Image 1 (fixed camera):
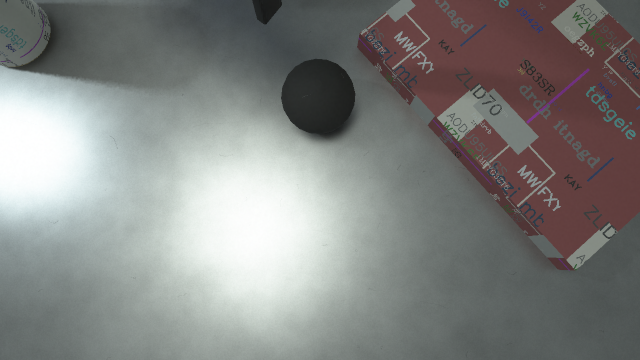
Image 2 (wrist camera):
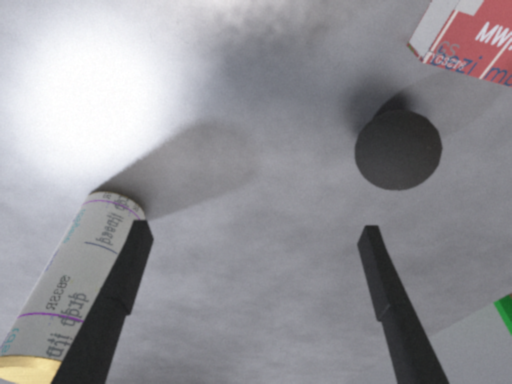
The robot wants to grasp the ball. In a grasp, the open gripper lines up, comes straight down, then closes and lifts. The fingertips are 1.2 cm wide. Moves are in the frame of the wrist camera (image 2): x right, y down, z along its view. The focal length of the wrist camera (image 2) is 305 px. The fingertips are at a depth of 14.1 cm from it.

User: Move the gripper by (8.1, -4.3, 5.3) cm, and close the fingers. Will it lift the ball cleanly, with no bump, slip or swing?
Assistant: Yes

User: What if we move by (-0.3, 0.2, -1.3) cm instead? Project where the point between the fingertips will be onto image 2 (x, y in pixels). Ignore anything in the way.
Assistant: (249, 239)

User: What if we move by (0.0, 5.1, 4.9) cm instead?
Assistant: (255, 303)

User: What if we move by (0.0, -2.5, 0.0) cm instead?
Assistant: (255, 177)

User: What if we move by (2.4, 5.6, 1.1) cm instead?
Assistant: (302, 341)

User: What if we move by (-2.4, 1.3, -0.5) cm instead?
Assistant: (202, 262)

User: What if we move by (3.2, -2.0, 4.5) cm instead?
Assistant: (307, 190)

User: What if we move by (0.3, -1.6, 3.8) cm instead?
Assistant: (261, 197)

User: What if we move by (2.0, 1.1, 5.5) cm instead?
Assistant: (286, 237)
